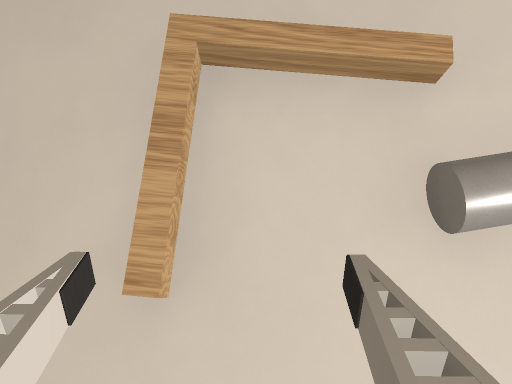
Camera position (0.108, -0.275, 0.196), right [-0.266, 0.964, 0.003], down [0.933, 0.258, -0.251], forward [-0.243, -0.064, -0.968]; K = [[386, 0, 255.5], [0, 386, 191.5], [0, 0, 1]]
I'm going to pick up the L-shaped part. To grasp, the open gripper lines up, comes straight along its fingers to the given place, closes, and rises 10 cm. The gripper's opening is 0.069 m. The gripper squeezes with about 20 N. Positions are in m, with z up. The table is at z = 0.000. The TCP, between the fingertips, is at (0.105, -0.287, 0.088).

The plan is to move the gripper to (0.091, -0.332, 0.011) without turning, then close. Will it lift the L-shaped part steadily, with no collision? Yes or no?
Yes

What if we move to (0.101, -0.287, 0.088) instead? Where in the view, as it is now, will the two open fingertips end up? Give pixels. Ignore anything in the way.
(98, 254) and (347, 256)

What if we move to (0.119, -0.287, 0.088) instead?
(72, 321) and (332, 324)

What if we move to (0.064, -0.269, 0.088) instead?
(200, 150) and (432, 152)

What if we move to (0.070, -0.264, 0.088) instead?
(210, 173) and (446, 175)
